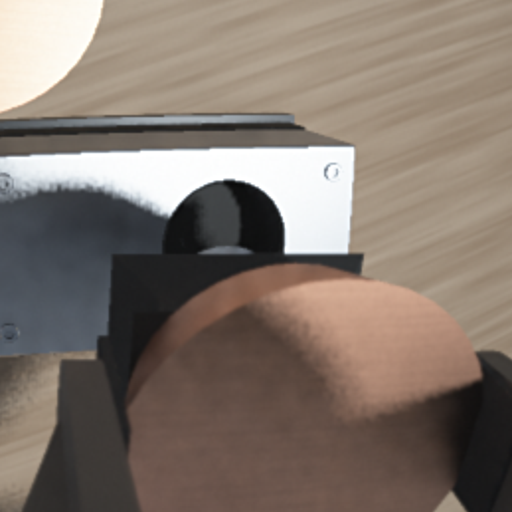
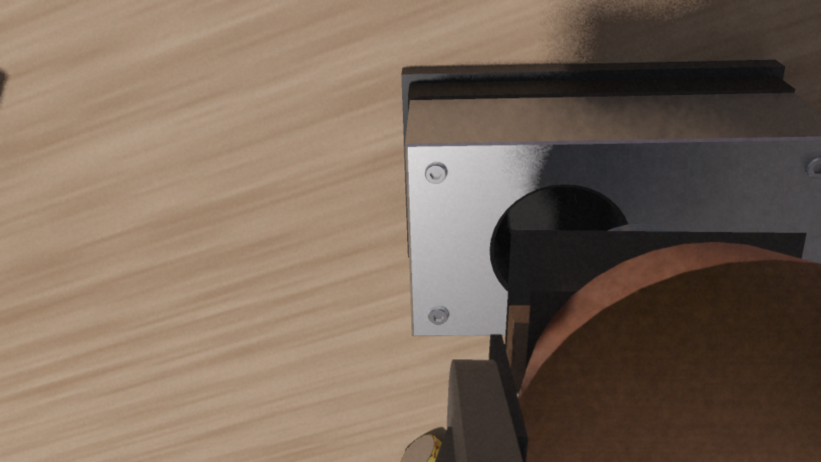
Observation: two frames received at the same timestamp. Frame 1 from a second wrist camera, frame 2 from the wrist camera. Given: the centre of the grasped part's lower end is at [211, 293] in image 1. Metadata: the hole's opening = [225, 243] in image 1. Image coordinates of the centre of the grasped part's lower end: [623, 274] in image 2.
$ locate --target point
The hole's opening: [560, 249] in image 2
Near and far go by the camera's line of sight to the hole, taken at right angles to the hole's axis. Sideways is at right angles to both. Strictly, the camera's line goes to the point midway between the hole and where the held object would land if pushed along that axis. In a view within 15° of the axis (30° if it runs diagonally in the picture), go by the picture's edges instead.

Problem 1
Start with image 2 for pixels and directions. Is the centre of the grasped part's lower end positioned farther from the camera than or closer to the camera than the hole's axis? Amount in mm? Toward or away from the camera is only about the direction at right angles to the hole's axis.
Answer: 1 mm closer
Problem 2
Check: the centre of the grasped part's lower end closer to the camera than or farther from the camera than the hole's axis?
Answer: Closer
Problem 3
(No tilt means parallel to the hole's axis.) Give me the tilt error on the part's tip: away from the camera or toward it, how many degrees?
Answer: Away from the camera, 4°
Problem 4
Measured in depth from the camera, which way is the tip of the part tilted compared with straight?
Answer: Away from the camera
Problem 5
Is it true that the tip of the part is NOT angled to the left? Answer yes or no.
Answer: no
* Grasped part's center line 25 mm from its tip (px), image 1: [251, 358]
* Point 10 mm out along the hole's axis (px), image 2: [567, 275]
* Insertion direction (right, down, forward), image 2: [0.03, -0.44, 0.90]
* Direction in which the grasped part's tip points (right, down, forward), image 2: [0.00, -0.36, 0.93]
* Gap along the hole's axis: 18 mm
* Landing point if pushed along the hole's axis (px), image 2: [604, 229]
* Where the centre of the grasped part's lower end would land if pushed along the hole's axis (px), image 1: [187, 266]
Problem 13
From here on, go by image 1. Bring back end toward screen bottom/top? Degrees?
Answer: Toward screen top, 5°
